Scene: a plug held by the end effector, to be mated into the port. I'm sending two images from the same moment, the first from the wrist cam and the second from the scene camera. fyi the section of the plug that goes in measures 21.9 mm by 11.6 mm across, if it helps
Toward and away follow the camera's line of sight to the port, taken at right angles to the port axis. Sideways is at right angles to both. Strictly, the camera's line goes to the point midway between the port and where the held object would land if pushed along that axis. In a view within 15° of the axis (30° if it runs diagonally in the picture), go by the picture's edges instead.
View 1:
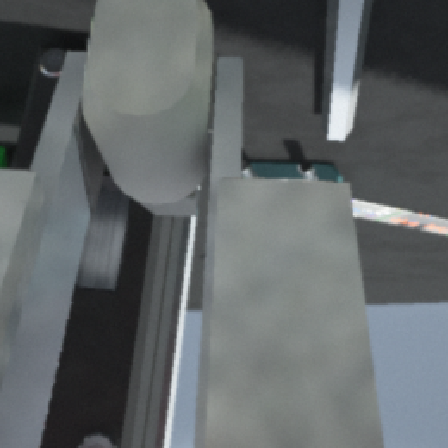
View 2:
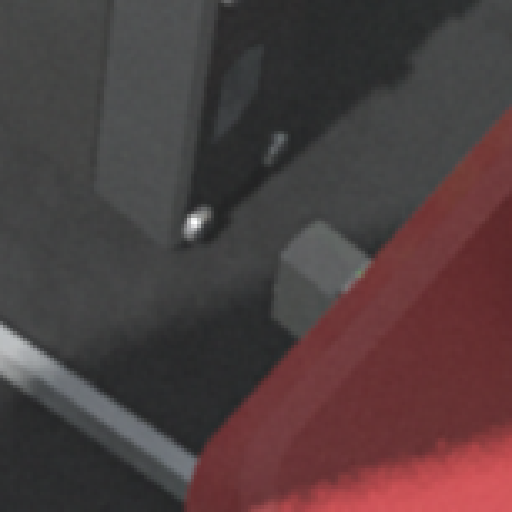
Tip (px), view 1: (167, 152)
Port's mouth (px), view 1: (94, 229)
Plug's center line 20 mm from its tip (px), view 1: (157, 106)
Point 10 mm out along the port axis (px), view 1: (84, 217)
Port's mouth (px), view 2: (239, 87)
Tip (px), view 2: (295, 262)
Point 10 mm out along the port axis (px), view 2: (282, 121)
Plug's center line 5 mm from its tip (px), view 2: (318, 281)
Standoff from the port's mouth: 26.6 mm
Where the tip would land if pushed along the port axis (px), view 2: (179, 170)
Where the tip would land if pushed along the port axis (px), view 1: (176, 193)
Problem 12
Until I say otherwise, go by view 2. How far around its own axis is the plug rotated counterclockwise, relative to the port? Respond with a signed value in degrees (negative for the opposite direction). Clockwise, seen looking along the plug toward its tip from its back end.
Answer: 3.6
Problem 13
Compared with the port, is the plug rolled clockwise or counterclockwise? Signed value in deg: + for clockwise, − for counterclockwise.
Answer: -3.6
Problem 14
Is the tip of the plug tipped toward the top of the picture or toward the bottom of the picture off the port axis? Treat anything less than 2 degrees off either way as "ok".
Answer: ok
